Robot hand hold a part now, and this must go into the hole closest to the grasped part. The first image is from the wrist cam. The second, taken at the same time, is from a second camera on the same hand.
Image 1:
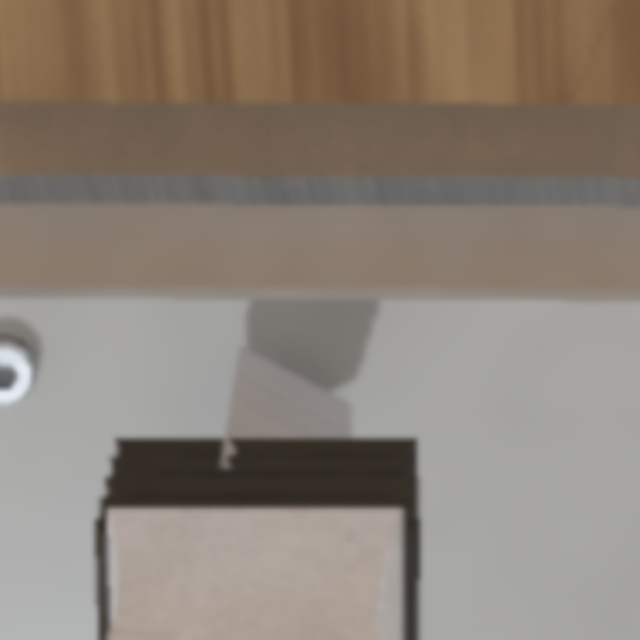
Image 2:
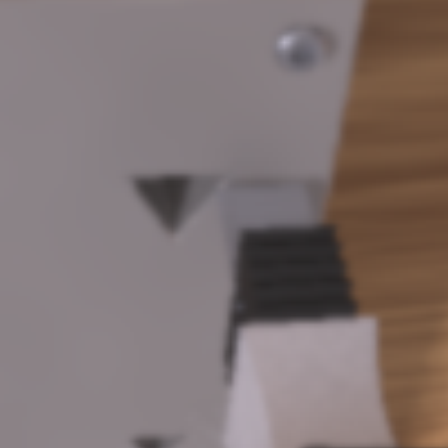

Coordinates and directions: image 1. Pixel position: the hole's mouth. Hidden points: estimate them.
[280, 494]

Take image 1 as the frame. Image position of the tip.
[278, 402]

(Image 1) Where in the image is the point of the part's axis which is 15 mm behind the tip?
[264, 526]

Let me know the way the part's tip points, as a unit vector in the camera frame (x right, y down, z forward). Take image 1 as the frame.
[0.00, -0.21, 0.98]

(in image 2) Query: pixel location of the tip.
[256, 203]

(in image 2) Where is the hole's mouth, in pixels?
[178, 198]

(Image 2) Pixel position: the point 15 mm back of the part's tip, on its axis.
[282, 320]

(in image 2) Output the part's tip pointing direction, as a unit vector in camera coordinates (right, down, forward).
[-0.14, -0.64, 0.76]

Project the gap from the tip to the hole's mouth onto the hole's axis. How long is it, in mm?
1 mm

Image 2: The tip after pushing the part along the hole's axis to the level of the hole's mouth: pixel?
[255, 195]

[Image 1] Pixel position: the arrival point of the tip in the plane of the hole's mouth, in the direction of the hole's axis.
[278, 394]

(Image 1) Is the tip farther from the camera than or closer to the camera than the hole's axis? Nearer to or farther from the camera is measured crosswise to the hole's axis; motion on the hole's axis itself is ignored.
Closer

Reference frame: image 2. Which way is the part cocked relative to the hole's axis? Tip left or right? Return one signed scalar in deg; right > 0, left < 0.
0.0

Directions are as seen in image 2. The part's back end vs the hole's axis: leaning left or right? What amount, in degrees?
0.0 deg
